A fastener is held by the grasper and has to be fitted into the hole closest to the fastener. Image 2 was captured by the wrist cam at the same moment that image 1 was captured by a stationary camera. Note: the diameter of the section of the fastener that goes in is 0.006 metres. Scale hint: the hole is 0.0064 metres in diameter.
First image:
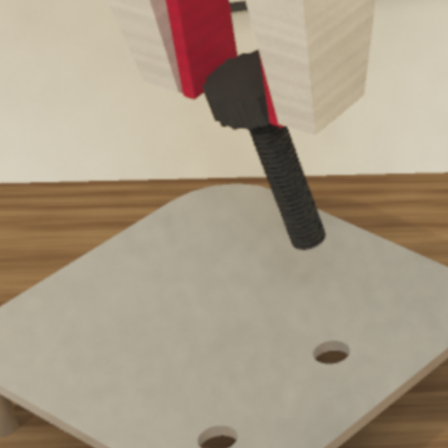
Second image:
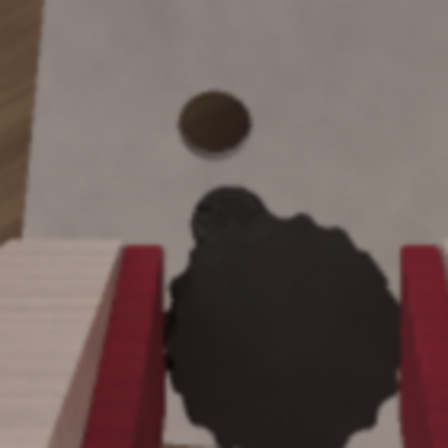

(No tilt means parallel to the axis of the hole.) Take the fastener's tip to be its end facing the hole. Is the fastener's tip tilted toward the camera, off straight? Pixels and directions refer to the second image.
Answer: No.
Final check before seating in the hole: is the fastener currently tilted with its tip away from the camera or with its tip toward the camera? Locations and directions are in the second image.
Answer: It is tilted with its tip 9° away from the camera.
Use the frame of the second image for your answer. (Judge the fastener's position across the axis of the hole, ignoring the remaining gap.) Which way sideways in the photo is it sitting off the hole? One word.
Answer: right
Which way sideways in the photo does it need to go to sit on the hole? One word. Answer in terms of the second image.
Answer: left
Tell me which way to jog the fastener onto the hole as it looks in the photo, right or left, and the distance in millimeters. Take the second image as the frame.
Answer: Left, 1.8 millimeters
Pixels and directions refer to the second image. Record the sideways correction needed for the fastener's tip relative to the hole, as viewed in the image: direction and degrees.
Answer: Right, 7°
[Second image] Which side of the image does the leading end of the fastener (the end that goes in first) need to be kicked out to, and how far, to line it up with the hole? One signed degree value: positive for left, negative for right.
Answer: -7°
